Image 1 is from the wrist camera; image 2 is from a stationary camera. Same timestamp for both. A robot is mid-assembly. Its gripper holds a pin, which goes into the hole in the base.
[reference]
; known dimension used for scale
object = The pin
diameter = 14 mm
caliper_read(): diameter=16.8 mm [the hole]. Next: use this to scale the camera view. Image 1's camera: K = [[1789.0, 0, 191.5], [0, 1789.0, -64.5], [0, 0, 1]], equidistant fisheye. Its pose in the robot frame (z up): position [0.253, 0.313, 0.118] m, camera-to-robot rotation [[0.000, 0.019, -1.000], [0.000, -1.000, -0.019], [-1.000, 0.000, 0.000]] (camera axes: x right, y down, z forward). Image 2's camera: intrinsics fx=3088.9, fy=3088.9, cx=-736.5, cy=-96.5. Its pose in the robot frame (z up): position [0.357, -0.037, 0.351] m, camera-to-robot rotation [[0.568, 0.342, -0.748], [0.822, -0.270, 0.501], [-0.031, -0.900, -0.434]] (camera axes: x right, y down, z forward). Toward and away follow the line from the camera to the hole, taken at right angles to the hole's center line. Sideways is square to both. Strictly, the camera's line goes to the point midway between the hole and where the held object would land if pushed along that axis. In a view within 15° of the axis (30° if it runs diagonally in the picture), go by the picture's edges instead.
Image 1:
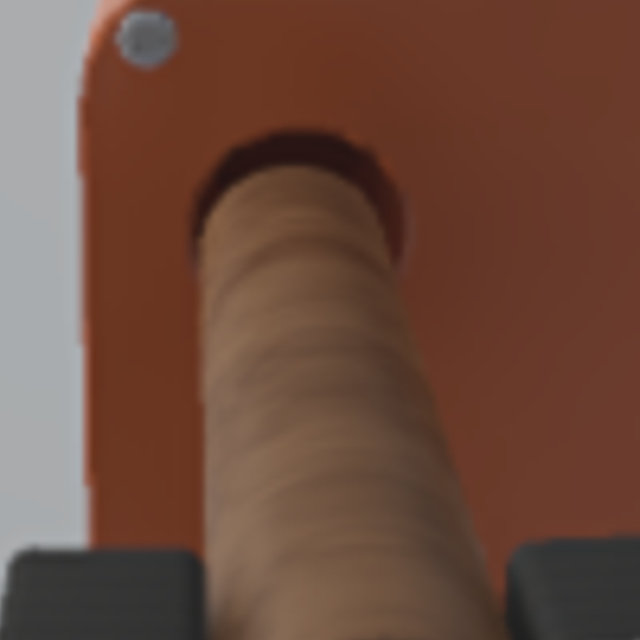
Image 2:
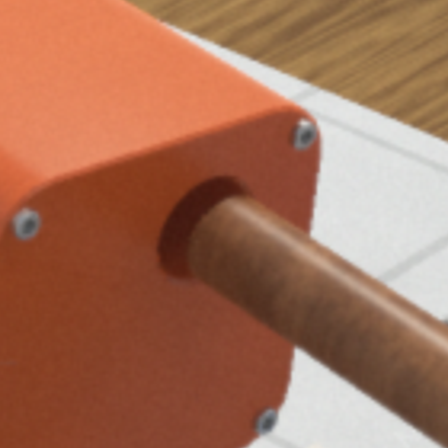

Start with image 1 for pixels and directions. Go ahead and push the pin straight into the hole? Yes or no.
Yes. It's lined up and straight, so push it straight in.
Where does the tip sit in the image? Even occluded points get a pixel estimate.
(292, 249)
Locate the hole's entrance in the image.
(300, 235)
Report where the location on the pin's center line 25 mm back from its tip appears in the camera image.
(313, 379)
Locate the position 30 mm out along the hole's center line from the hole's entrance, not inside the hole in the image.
(328, 390)
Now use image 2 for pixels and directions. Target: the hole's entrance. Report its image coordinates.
(206, 231)
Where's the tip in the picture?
(220, 236)
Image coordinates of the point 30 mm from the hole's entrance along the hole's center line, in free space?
(357, 332)
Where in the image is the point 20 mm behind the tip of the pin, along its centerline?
(320, 303)
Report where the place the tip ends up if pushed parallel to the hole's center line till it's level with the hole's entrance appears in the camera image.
(206, 226)
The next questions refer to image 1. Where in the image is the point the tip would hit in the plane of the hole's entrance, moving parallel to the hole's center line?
(290, 236)
